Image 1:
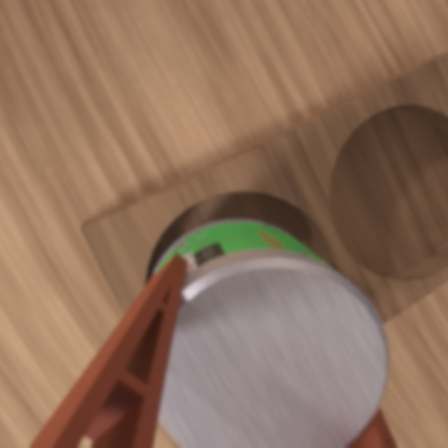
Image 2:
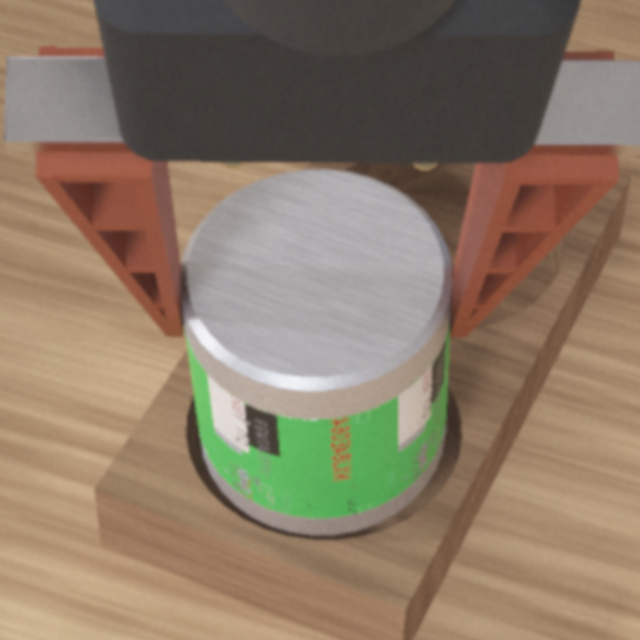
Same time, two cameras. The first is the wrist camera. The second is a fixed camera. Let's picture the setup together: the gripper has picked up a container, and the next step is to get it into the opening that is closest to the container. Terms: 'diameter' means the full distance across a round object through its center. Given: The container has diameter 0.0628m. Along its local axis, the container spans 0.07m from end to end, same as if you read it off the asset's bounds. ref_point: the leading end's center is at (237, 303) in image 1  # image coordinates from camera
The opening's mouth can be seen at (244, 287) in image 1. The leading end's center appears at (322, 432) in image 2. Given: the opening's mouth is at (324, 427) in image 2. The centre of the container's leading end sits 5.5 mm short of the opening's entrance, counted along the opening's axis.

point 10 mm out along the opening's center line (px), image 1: (251, 293)
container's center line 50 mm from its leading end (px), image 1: (260, 350)
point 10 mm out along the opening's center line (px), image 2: (324, 403)
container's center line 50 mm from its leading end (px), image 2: (317, 321)
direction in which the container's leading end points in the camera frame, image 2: [0.02, 0.51, 0.86]
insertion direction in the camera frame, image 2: [-0.02, 0.61, 0.79]
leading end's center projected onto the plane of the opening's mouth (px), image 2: (322, 445)
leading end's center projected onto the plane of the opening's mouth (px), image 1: (234, 299)
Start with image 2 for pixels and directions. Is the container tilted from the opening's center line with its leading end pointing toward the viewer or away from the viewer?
away
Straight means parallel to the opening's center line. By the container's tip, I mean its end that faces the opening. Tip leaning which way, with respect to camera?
Away from the camera.
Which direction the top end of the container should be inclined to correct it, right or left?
It should be inclined to the right.
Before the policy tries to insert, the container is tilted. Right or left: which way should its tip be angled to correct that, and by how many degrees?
Left, 2.2 degrees
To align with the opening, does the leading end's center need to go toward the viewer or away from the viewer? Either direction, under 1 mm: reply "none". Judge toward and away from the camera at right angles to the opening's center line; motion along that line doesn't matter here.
away
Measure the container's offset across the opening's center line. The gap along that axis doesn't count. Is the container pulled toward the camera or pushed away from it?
pulled
